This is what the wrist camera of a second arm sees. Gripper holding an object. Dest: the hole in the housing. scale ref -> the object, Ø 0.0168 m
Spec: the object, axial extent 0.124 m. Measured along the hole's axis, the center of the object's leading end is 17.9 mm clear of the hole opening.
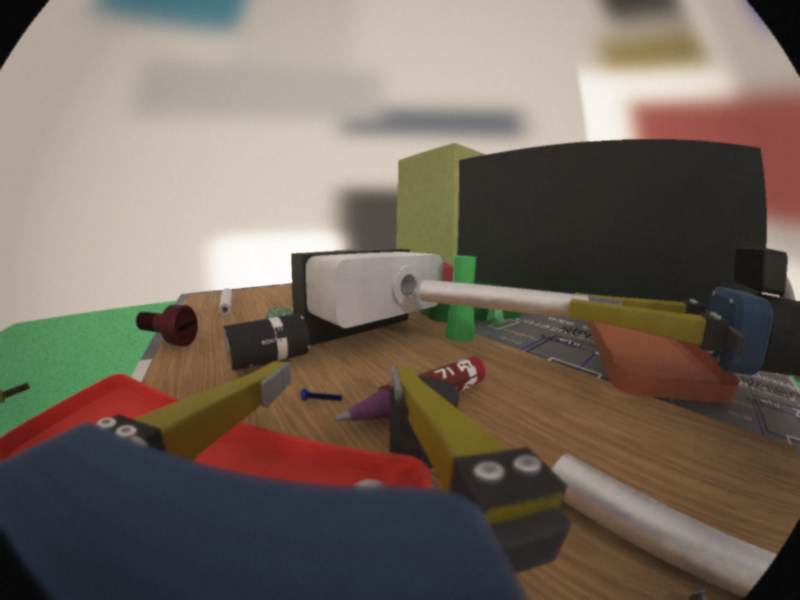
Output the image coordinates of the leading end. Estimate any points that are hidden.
[423, 290]
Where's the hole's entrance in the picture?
[408, 285]
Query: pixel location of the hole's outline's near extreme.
[401, 284]
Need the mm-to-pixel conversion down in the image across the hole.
1.2
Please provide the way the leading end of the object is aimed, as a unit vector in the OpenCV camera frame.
[-0.89, -0.10, 0.44]
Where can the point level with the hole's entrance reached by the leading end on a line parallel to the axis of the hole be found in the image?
[406, 287]
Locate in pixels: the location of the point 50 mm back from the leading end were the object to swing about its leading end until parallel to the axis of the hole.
[479, 301]
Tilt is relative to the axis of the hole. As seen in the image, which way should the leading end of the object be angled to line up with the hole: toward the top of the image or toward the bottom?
top
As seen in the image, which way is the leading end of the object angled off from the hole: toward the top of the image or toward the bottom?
bottom
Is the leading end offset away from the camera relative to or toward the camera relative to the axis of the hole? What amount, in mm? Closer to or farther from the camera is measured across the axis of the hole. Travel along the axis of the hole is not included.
toward, 2.2 mm
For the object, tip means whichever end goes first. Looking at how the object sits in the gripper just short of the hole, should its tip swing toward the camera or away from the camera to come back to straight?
Its tip should swing 17.7° away from the camera.
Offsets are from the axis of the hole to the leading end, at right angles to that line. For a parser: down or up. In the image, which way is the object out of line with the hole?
down
